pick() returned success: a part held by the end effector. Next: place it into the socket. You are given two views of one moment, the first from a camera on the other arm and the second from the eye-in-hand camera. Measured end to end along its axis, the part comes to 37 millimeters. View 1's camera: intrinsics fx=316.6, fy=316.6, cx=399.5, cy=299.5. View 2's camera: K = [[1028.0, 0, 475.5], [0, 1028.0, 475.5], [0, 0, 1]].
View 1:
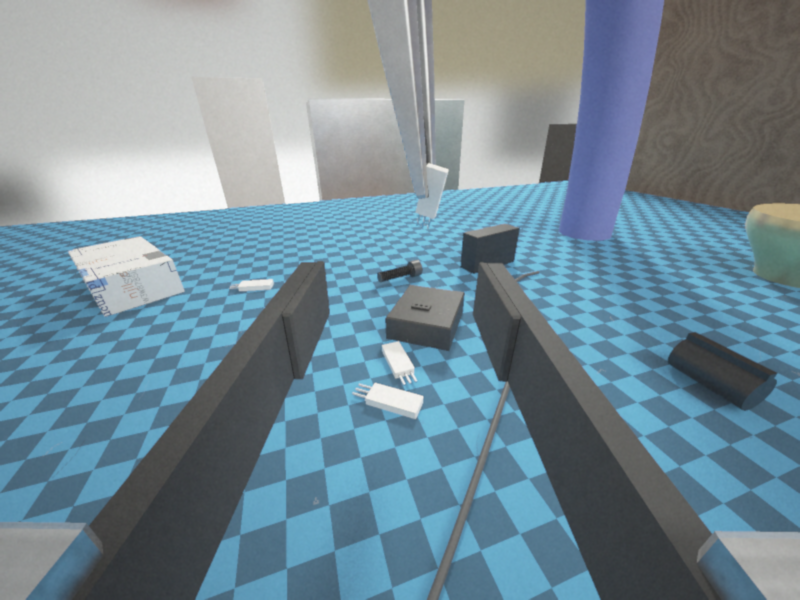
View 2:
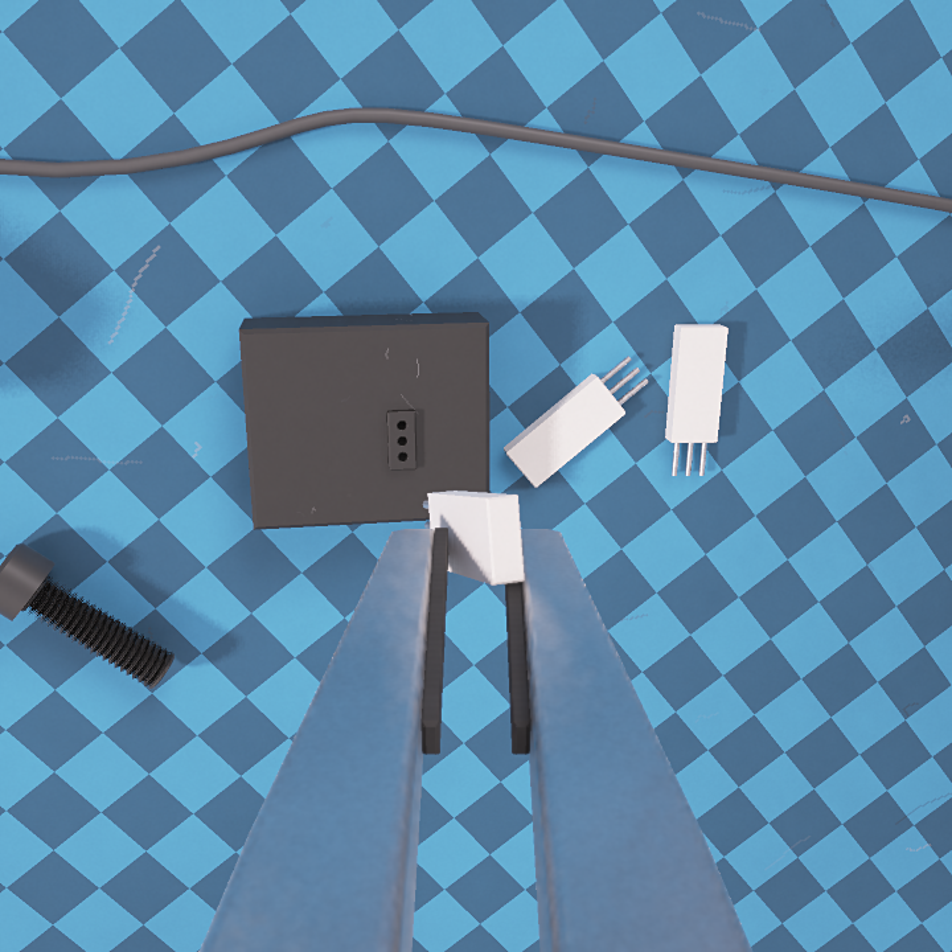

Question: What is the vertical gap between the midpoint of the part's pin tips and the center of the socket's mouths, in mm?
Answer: 55 mm

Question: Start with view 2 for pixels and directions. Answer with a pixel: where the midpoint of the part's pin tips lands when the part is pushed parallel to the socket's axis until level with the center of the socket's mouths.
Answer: (402, 441)

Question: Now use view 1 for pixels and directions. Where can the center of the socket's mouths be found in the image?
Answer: (421, 305)

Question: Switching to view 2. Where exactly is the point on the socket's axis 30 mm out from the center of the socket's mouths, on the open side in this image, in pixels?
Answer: (415, 481)

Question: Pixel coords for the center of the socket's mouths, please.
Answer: (402, 441)

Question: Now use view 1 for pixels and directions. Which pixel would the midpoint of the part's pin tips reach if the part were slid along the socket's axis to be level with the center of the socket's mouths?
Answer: (421, 305)

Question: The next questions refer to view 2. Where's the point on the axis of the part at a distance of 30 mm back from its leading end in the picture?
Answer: (489, 536)

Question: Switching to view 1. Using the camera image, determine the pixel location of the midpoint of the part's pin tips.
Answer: (422, 227)

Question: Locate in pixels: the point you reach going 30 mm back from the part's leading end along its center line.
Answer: (434, 179)

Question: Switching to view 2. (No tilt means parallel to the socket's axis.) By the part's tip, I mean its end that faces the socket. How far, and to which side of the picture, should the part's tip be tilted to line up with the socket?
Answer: 15° to the right

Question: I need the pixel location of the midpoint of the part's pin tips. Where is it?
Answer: (428, 525)

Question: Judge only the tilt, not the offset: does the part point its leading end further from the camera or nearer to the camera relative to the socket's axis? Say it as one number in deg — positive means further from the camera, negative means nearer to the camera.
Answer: 12

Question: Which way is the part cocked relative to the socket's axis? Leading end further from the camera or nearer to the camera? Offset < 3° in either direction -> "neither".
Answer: further

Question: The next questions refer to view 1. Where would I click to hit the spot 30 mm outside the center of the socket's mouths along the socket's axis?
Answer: (421, 265)
